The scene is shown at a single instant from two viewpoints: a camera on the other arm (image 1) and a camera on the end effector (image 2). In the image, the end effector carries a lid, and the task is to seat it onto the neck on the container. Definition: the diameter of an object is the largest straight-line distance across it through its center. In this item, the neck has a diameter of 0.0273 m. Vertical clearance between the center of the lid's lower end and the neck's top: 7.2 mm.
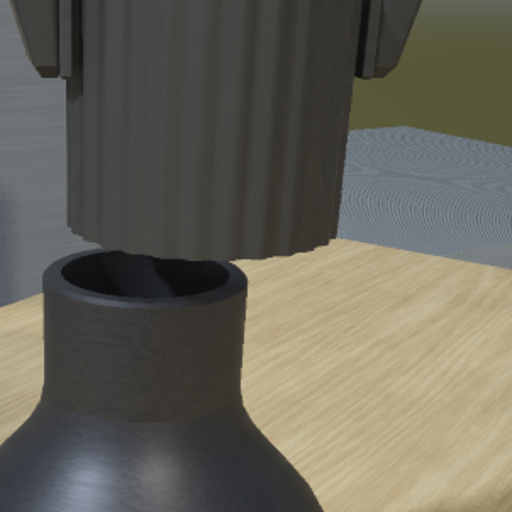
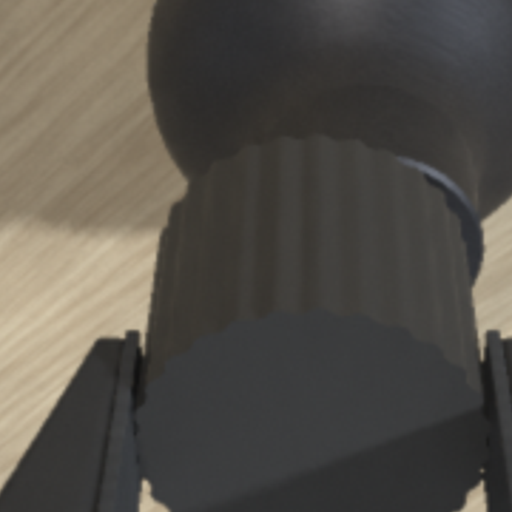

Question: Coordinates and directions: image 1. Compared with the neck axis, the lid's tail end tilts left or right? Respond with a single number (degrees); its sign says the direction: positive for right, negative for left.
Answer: 0.0
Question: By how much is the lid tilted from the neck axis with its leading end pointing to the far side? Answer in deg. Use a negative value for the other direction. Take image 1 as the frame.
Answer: 0.0
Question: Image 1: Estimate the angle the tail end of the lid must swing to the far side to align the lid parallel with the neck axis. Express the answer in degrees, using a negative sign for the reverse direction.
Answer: 0.0
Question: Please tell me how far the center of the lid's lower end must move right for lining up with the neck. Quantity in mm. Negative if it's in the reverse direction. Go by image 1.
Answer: -7.0
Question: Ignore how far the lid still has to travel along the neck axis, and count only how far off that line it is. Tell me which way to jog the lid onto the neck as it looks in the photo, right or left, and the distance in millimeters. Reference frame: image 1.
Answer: Left, 7.0 millimeters
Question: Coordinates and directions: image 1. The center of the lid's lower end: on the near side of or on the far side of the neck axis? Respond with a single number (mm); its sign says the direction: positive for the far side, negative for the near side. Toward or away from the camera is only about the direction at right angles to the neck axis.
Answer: -2.4
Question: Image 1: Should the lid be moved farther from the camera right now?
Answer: Yes
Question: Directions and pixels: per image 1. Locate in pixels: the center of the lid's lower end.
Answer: [201, 224]
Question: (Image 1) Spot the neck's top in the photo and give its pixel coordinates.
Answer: [145, 272]
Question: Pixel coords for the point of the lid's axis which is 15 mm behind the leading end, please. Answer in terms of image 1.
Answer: [207, 101]
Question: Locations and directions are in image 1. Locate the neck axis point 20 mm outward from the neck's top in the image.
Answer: [149, 116]
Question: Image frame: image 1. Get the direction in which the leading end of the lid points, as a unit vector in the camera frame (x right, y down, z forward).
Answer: [-0.01, 0.91, 0.41]
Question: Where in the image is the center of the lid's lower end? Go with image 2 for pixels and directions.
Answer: [311, 267]
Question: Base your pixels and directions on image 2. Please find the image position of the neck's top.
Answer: [366, 256]
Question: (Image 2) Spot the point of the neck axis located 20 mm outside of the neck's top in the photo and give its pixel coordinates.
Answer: [372, 369]
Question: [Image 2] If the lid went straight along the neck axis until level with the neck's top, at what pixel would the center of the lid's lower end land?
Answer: [311, 229]
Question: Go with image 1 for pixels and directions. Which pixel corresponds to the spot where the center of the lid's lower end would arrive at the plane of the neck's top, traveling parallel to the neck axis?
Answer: [198, 278]
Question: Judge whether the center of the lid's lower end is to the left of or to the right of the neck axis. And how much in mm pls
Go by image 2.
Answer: 6.3 mm left
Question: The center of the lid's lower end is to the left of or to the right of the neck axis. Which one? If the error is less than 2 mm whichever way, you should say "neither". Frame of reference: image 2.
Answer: left
